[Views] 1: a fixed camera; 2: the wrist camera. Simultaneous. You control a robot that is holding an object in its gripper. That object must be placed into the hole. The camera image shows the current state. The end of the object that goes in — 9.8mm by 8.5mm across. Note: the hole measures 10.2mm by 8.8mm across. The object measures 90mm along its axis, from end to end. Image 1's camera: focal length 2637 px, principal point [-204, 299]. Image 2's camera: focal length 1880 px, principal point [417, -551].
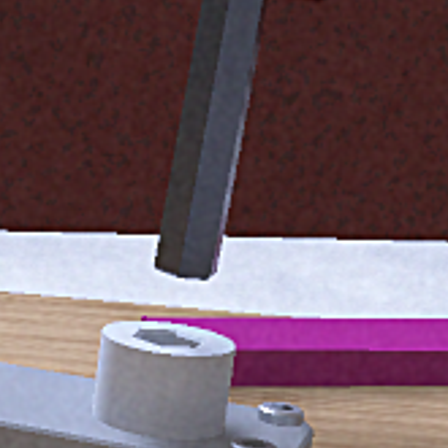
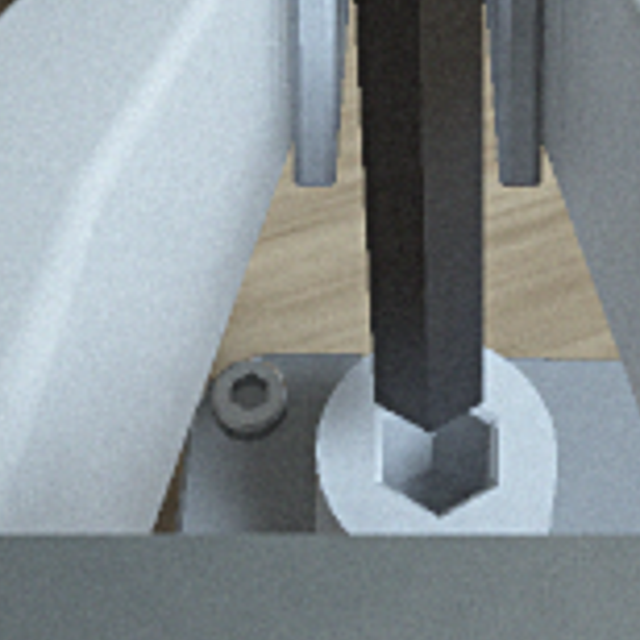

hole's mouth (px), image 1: [168, 338]
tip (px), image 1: [184, 272]
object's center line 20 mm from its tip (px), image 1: [208, 141]
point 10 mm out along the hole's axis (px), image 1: [177, 273]
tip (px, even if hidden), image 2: [429, 377]
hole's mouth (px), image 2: [437, 448]
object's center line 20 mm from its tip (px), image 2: [425, 215]
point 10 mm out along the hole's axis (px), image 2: [442, 376]
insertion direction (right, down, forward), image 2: [-0.04, 0.85, 0.53]
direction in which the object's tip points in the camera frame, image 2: [0.02, 0.85, 0.53]
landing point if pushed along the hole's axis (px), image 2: [424, 450]
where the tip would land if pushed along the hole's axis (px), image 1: [175, 338]
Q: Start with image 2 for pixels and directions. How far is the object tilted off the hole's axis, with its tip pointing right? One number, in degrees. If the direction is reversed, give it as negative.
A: 3
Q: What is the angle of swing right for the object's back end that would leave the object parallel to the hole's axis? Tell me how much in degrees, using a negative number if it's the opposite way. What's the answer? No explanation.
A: 3
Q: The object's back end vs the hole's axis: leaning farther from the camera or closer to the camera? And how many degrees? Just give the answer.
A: 0°
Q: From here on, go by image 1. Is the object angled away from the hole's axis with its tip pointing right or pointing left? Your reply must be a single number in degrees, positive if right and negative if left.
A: -3
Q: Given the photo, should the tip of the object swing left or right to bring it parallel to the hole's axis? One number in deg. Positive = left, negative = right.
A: -3
